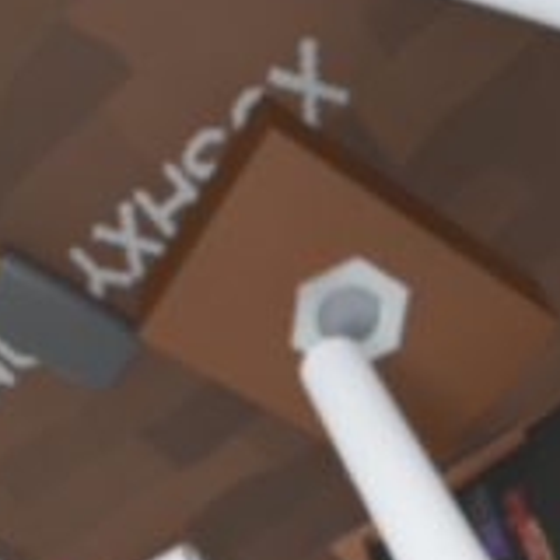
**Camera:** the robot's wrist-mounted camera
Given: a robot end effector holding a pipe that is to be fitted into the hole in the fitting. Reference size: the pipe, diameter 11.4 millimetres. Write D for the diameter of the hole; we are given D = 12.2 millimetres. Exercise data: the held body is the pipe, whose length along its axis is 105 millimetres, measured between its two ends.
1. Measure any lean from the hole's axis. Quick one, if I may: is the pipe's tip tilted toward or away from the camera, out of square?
Toward
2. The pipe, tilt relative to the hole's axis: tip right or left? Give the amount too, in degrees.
left, 8°
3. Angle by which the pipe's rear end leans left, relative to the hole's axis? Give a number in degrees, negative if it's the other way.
-8
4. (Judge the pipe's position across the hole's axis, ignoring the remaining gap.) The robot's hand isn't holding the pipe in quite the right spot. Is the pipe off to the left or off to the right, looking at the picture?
It's off to the left.
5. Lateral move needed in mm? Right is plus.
5 mm
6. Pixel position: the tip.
(332, 366)
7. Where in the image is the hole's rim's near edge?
(341, 289)
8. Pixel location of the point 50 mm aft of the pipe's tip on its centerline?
(429, 539)
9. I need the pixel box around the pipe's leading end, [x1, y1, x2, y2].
[301, 337, 363, 394]
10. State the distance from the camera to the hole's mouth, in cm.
22.1 cm
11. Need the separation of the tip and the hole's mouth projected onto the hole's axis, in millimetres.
17 mm
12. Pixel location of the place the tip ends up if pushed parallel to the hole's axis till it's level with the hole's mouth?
(320, 319)
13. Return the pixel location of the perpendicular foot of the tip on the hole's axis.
(363, 365)
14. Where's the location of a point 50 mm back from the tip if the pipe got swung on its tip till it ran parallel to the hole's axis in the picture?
(377, 542)
